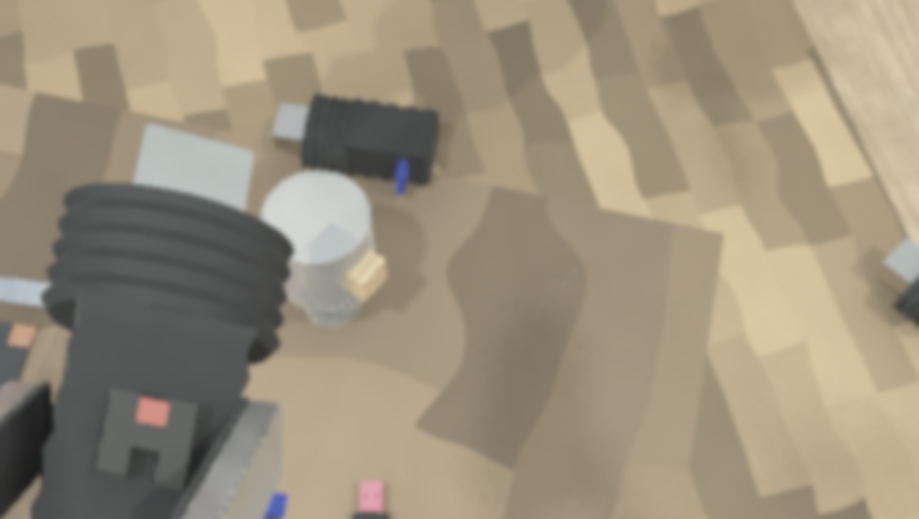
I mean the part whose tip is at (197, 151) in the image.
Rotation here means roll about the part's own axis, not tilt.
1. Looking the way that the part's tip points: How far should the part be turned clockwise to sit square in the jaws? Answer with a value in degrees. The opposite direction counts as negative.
-21

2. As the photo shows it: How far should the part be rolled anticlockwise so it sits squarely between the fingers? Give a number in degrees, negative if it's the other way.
21

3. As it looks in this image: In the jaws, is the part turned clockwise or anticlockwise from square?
clockwise

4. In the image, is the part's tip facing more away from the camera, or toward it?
away

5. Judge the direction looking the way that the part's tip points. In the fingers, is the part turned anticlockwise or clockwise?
clockwise
